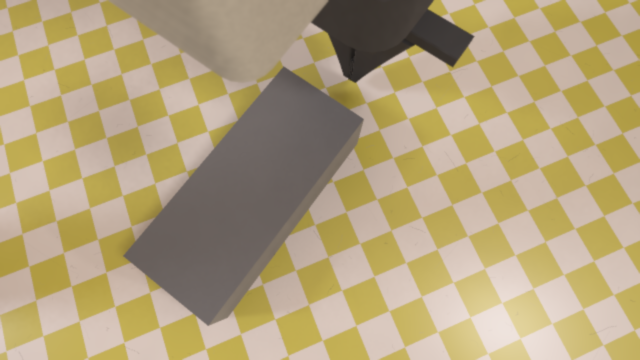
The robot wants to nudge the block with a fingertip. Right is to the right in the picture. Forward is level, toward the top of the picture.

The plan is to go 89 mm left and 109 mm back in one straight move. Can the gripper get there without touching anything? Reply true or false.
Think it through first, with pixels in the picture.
Path of the gripper's tip: (352, 75) to (182, 268)
Height above the table: 12 mm to 12 mm
After 25 mm, a finger hits the block at (340, 104).
Answer: false
